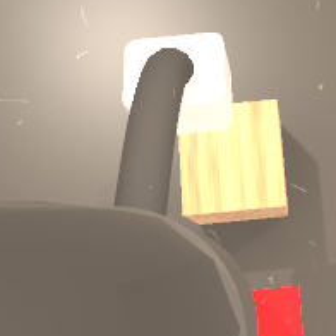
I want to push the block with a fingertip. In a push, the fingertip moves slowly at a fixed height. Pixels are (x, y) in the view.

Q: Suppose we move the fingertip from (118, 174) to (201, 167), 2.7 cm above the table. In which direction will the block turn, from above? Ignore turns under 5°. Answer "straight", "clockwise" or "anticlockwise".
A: straight

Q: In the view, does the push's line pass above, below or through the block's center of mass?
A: Through it

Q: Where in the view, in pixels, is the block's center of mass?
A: (236, 165)
